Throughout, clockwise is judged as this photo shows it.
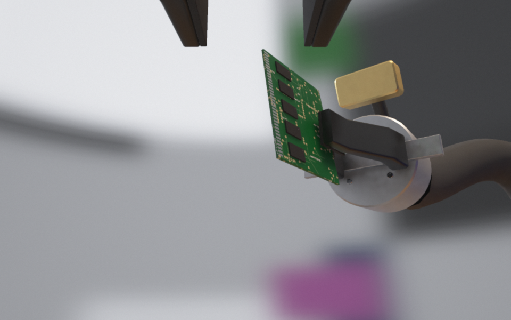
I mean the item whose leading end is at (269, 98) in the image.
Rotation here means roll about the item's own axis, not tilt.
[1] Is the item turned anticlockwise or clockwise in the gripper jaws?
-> anticlockwise
